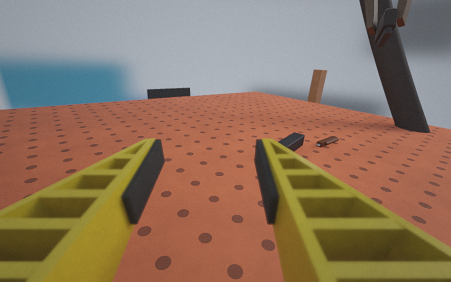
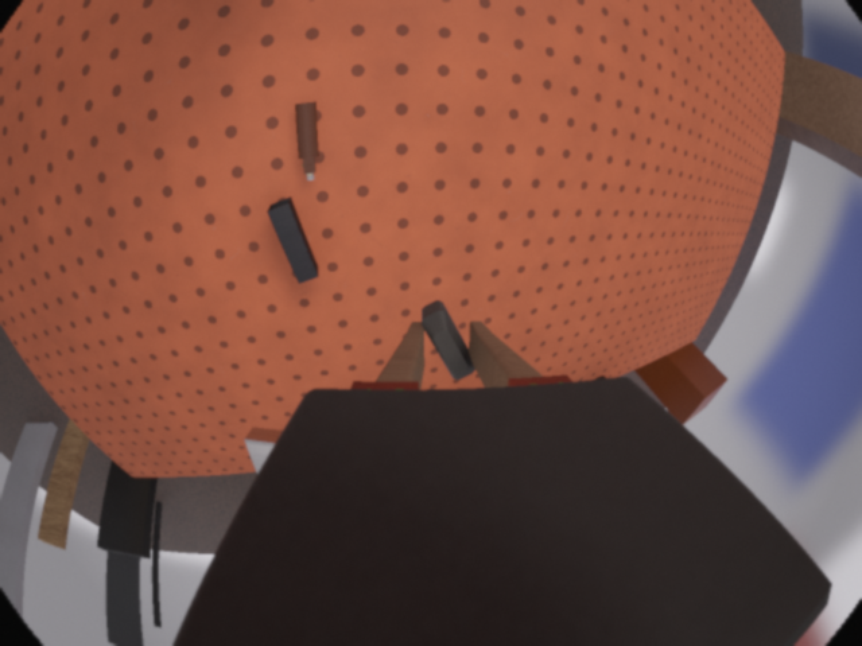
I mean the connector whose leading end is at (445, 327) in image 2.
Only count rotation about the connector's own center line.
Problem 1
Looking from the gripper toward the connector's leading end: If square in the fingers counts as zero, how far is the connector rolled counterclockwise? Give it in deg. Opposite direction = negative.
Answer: +28
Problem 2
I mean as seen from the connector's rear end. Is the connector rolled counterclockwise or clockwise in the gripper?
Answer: counterclockwise
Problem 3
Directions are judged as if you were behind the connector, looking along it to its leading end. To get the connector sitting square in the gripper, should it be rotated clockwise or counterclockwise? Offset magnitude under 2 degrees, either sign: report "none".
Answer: clockwise
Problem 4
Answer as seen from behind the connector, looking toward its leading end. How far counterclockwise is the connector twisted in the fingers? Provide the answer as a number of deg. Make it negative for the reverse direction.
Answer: +28
